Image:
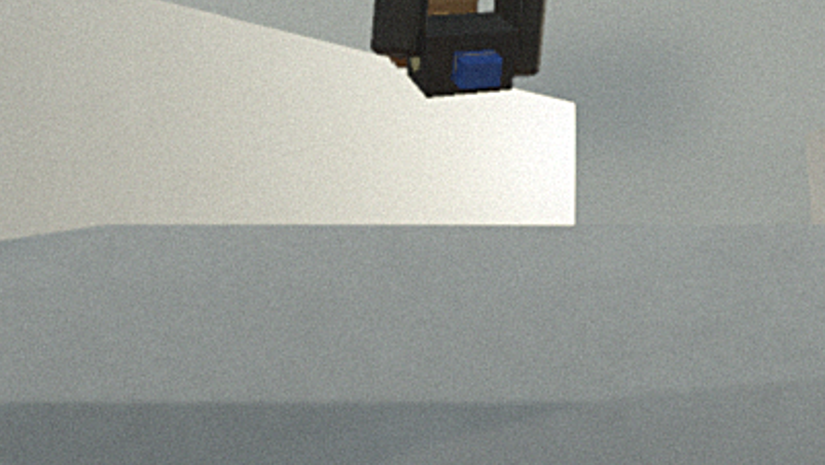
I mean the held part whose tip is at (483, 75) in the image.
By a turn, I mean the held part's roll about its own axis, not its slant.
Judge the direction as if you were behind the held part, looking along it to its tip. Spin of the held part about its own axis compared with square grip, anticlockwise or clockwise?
Clockwise
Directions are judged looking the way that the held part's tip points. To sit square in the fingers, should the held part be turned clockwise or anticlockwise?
Anticlockwise
